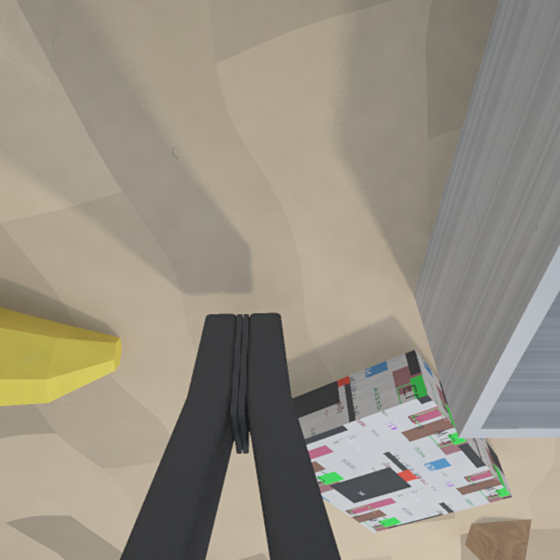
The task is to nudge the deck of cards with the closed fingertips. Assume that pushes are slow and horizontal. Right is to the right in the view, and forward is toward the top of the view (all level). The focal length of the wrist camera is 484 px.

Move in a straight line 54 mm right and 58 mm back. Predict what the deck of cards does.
It slides, and turns clockwise by about 15° (seen from above).

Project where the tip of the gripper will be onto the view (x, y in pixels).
[397, 436]

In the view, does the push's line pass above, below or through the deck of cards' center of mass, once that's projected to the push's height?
Above it

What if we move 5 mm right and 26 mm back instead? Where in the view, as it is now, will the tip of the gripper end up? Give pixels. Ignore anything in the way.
[265, 388]

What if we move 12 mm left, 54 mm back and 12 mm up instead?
[216, 466]
